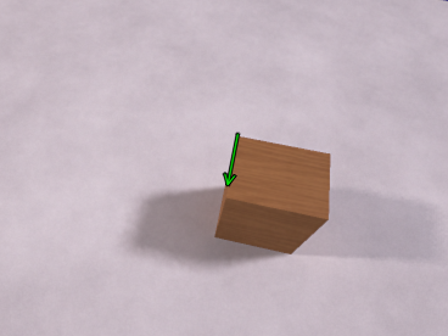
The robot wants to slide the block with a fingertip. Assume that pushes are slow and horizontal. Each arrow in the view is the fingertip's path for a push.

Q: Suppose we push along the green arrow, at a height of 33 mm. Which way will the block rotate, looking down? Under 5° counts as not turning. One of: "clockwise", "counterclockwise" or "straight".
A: counterclockwise
